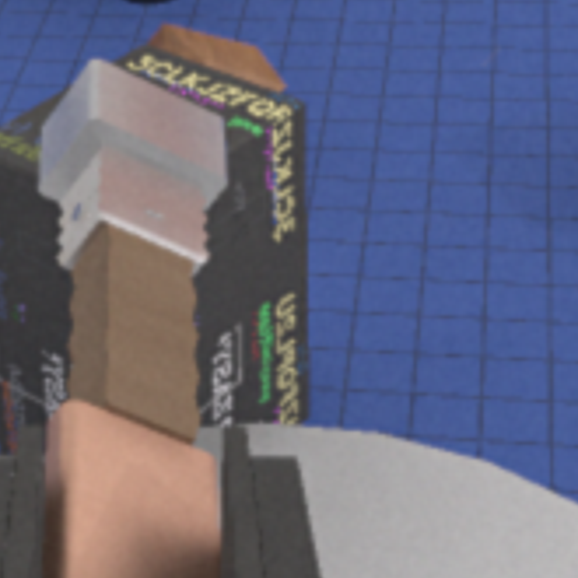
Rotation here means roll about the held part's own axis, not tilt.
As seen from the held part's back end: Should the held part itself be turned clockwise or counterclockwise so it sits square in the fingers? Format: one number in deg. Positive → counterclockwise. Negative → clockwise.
31
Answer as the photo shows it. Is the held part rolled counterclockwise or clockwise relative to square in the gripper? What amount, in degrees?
31° clockwise
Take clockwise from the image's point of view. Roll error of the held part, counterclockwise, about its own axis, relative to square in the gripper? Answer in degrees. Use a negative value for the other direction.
-31
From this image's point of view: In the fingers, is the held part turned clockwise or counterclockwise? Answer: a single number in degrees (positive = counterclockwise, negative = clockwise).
-31
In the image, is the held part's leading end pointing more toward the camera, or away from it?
away
